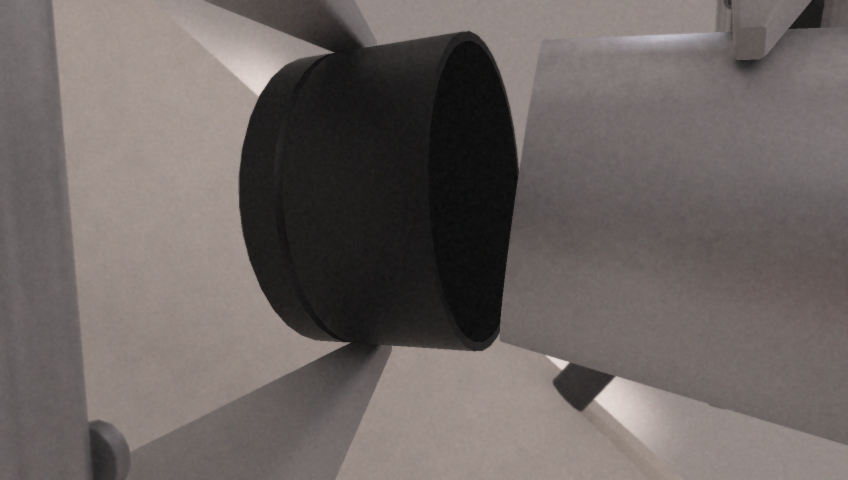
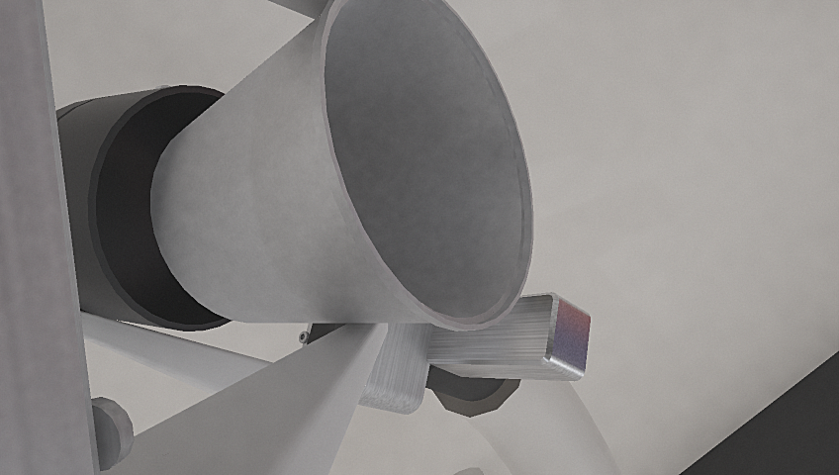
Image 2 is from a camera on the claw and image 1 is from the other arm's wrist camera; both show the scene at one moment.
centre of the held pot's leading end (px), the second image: x=252, y=218
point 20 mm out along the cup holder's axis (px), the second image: x=265, y=209
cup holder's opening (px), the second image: x=208, y=209
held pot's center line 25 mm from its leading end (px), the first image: x=663, y=212
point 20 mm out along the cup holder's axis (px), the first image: x=585, y=189
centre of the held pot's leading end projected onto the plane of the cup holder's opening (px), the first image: x=474, y=196
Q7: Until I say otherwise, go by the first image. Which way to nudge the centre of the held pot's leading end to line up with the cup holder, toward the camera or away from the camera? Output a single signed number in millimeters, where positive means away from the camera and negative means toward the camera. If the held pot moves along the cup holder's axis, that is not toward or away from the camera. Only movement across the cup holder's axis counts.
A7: +6.4
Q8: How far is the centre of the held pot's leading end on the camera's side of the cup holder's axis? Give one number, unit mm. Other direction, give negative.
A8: +6.4
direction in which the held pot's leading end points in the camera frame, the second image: [-0.80, 0.21, 0.57]
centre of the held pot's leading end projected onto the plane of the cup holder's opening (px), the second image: x=226, y=217
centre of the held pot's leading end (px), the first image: x=522, y=194
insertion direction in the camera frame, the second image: [-0.87, -0.02, 0.49]
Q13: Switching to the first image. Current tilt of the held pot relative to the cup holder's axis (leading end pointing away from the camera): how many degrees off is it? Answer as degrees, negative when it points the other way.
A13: -11
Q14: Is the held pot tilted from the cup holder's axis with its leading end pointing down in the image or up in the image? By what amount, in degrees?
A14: 10 degrees up
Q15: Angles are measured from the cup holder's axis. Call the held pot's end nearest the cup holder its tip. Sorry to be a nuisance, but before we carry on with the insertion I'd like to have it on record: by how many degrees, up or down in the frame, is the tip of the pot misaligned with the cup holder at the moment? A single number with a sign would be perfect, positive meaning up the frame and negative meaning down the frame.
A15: +10°
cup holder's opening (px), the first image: x=484, y=193
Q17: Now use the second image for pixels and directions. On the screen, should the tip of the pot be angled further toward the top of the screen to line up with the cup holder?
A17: Yes
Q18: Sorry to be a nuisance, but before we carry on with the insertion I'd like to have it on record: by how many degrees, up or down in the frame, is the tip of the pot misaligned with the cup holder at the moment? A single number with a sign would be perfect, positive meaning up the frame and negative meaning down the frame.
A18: -13°
